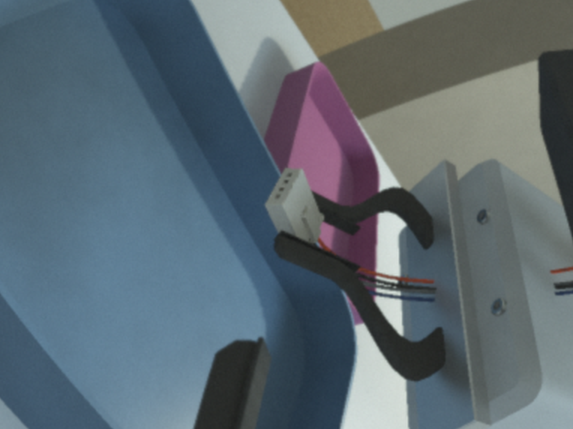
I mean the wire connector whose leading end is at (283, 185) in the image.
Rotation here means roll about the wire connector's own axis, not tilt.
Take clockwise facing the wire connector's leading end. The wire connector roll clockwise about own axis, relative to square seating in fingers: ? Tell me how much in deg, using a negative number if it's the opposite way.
+17
